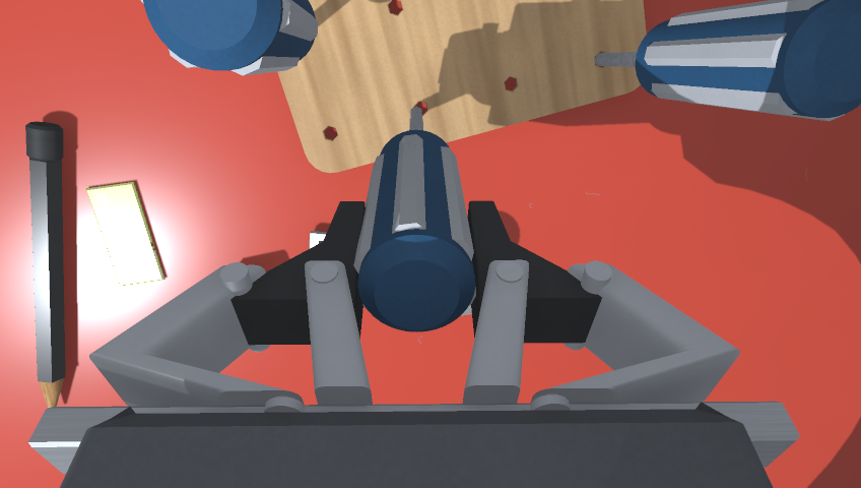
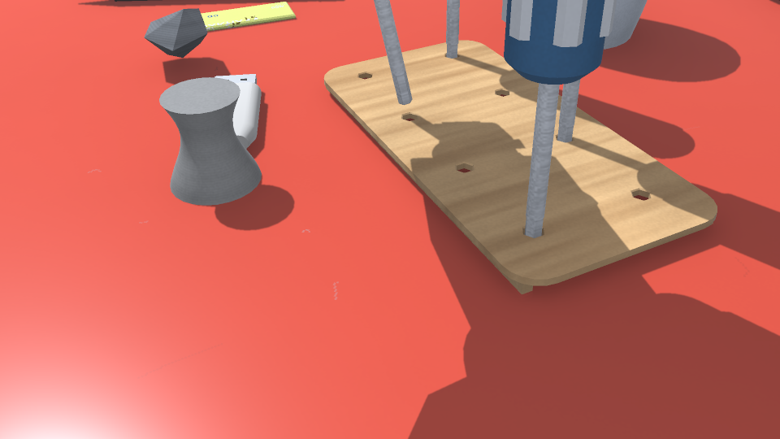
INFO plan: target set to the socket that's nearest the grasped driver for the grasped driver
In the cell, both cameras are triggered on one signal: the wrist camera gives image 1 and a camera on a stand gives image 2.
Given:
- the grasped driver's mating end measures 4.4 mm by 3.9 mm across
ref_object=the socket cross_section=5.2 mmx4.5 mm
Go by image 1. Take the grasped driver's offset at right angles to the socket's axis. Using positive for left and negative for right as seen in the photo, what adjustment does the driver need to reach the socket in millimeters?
-2.0 mm
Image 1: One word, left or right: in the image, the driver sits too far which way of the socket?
left
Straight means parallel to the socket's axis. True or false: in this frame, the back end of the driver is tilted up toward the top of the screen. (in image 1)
False
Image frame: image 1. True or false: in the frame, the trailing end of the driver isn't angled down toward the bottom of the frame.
False
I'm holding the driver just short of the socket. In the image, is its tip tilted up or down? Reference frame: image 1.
Up
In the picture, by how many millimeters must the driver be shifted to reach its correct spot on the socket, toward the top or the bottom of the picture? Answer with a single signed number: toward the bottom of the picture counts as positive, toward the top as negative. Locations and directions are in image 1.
-0.8 mm
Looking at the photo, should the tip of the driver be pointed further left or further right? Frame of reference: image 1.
It should be pointed further left.
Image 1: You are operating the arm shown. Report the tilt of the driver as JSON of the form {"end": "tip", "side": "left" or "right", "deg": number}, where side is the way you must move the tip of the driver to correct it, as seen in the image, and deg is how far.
{"end": "tip", "side": "left", "deg": 4.5}
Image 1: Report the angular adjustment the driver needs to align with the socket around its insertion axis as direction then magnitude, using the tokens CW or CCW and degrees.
CCW 13.9
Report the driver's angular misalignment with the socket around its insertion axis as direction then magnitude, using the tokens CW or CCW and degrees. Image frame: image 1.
CW 13.9
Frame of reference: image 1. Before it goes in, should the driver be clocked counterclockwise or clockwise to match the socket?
counterclockwise
